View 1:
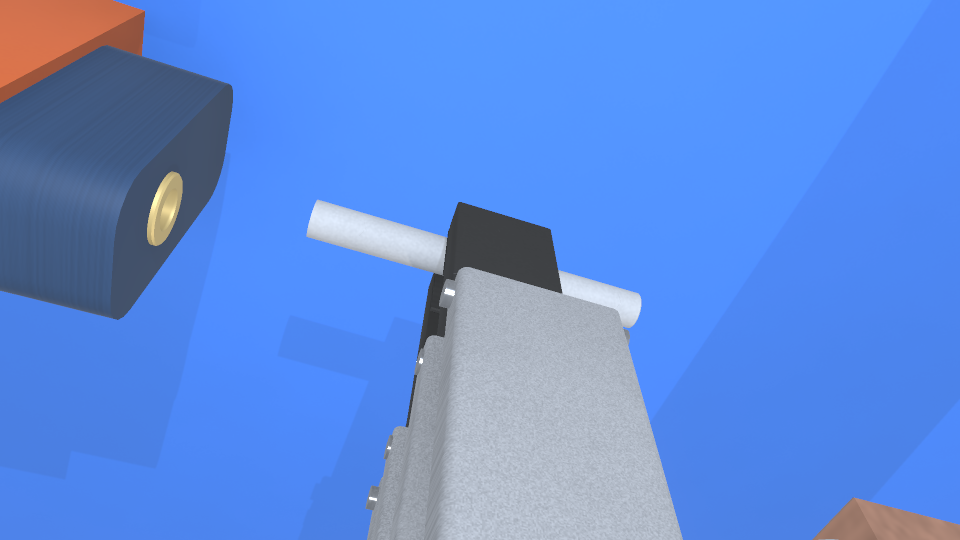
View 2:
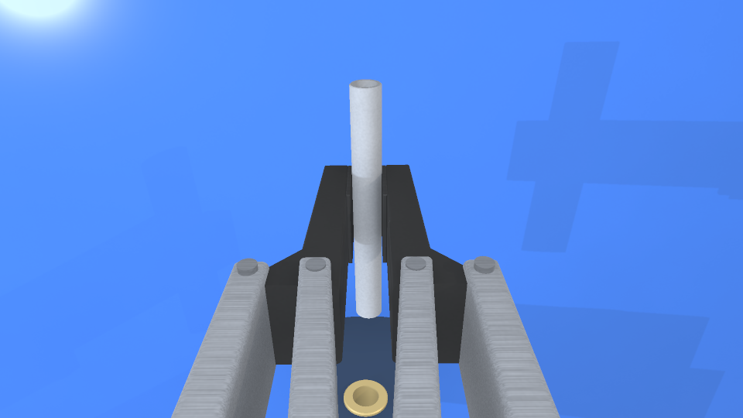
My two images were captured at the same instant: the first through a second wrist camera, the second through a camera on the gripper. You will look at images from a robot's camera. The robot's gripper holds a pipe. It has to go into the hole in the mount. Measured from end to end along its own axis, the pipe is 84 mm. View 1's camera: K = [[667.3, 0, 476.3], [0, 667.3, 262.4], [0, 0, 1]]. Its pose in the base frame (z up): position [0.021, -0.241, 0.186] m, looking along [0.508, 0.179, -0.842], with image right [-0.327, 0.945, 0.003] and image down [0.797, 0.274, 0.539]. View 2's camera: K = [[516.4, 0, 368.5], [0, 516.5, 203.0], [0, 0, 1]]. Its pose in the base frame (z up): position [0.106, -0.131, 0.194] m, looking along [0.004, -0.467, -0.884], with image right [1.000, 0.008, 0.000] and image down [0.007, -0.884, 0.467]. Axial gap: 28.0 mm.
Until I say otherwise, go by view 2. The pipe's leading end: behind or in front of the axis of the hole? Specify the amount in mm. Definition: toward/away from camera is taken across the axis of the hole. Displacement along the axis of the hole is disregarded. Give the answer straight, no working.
Behind, 14.5 mm
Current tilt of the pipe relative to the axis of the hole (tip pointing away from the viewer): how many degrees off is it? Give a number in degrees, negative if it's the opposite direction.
2
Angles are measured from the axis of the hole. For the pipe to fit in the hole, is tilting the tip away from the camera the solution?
No
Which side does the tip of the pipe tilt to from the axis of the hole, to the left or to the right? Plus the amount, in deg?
Right, 1 degree
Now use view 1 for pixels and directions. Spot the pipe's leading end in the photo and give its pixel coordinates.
(312, 218)
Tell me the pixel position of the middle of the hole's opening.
(168, 209)
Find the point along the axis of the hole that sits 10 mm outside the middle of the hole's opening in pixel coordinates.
(216, 223)
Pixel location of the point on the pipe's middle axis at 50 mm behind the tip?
(509, 275)
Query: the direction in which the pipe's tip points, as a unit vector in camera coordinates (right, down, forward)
[-0.95, -0.27, -0.14]
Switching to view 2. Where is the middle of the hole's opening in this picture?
(365, 395)
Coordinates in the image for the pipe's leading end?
(368, 309)
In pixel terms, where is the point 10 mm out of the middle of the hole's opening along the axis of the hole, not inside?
(365, 375)
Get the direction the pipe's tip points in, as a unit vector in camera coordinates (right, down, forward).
[0.01, 0.87, 0.49]
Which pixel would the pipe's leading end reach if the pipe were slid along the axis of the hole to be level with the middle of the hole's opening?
(368, 366)
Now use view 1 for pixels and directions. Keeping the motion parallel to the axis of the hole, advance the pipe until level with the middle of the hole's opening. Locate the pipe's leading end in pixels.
(192, 183)
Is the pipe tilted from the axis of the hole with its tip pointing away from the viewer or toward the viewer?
Away
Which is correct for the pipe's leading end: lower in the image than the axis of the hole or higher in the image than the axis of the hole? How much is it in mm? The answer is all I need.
Higher, 7.1 mm
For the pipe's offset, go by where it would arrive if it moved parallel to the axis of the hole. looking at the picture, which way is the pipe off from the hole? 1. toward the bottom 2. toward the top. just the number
2
